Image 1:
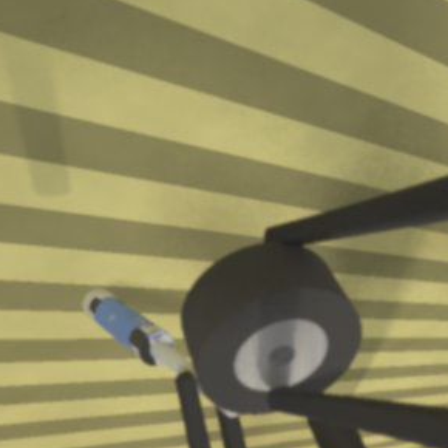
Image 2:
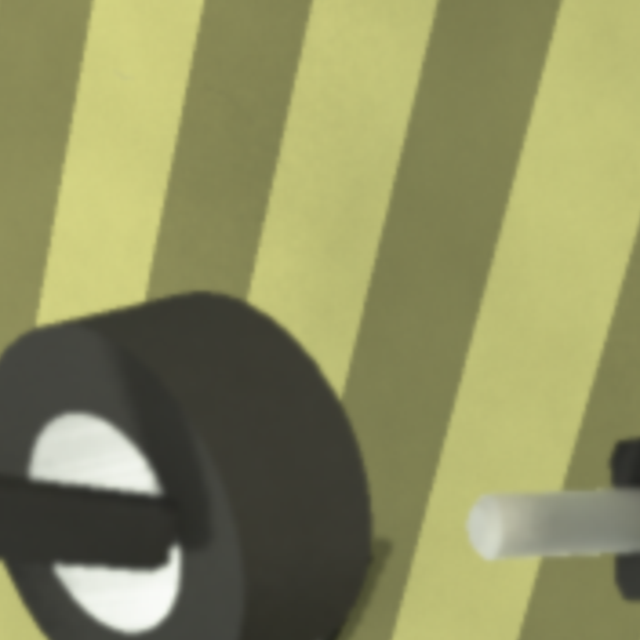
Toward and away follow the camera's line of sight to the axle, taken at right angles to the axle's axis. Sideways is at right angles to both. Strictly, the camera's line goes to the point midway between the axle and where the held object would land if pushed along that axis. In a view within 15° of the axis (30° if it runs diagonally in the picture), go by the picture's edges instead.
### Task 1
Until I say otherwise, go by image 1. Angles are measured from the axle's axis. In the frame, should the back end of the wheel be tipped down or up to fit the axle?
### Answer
up
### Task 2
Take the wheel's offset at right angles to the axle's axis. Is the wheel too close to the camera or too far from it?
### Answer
Too close
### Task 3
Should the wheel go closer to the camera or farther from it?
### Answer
Farther
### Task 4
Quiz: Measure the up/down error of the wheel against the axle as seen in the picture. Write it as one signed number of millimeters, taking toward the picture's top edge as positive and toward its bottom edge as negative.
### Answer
+27.1 mm
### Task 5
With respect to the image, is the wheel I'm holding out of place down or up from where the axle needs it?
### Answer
up
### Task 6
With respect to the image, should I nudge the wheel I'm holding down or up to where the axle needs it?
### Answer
down
